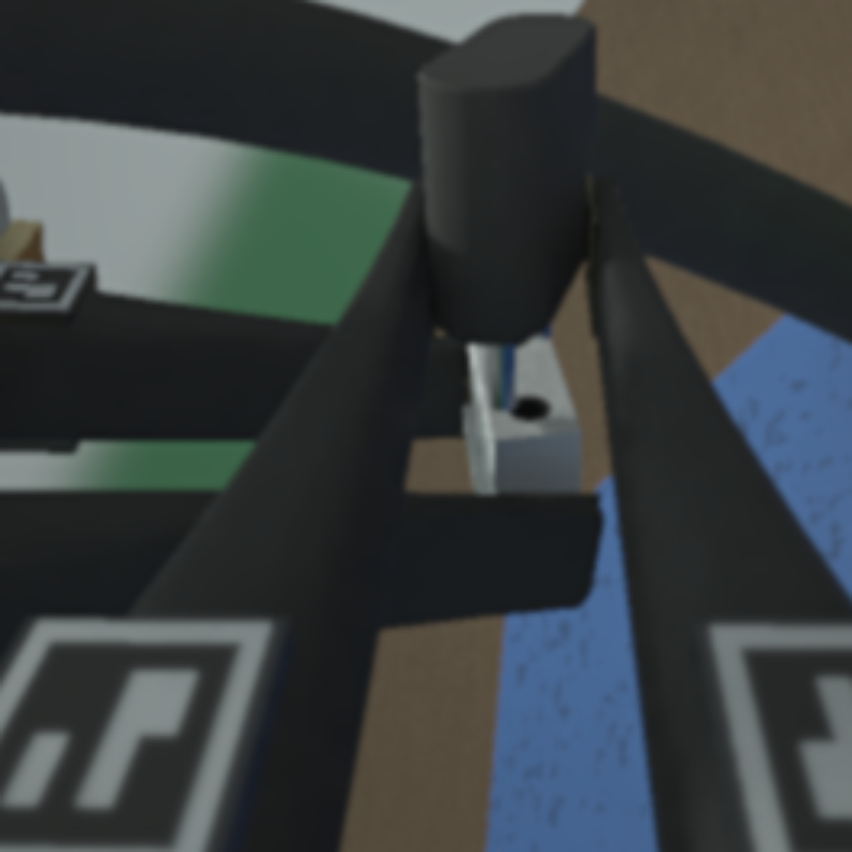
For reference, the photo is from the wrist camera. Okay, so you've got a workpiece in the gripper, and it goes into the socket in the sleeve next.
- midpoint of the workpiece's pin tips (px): (521, 368)
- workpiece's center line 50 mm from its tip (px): (515, 50)
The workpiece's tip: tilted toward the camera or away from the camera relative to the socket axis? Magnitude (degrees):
0 deg
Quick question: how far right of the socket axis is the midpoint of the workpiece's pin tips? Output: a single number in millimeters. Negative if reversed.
0
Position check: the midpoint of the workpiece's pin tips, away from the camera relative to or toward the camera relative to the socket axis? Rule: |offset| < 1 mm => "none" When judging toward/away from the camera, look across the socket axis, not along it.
toward
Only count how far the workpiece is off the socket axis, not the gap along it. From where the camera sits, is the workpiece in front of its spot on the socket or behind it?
in front
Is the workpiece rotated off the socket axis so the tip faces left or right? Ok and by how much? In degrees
0 deg
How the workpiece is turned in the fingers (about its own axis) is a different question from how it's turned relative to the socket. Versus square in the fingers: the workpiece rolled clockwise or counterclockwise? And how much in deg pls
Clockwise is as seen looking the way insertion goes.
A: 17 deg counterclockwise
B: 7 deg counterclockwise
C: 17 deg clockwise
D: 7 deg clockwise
C
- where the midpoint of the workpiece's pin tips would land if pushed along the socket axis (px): (522, 379)
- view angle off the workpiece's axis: 56 deg
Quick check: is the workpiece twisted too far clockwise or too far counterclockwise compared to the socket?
clockwise
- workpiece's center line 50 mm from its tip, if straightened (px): (515, 50)
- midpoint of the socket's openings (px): (519, 371)
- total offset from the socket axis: 2 mm
